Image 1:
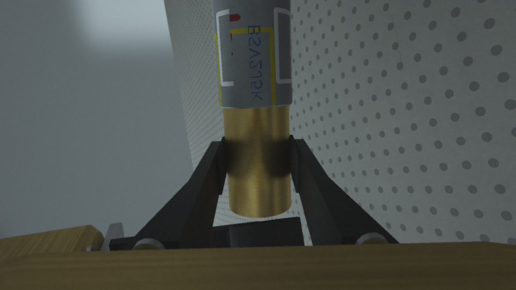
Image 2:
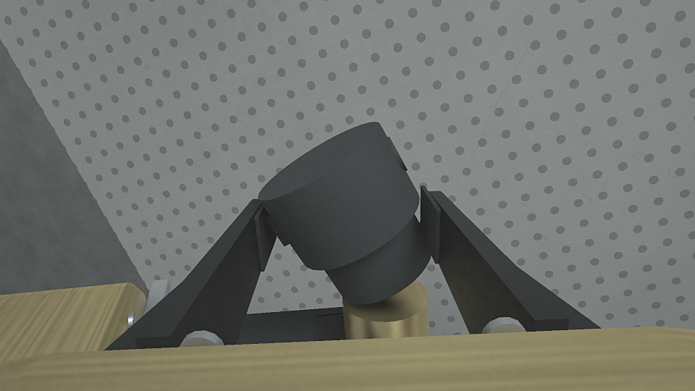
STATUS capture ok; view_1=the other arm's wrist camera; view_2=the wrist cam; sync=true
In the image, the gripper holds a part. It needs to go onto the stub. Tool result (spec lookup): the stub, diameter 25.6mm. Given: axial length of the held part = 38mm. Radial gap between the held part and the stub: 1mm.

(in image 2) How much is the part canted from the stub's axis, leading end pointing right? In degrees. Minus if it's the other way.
25
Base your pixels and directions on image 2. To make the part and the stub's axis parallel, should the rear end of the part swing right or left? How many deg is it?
Right, 25 deg
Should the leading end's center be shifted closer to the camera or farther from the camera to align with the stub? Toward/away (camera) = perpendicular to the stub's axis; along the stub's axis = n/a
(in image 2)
Closer
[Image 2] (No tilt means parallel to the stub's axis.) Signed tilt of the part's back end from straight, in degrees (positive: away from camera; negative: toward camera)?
-3°
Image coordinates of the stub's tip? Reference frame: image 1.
[260, 204]
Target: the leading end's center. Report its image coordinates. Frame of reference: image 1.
[264, 221]
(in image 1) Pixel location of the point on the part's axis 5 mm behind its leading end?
[265, 233]
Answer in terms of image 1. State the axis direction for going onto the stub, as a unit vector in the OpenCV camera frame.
[-0.04, -0.98, -0.21]
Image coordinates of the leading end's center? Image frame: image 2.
[385, 267]
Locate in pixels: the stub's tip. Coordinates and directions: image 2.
[384, 295]
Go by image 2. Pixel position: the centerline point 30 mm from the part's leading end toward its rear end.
[333, 184]
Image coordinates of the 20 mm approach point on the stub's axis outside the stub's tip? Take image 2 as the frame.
[381, 234]
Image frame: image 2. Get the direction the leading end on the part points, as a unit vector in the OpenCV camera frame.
[0.50, 0.81, 0.30]
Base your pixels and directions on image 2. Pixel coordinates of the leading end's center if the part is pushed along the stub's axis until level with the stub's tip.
[386, 292]
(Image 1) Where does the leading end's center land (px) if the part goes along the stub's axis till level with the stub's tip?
[263, 202]
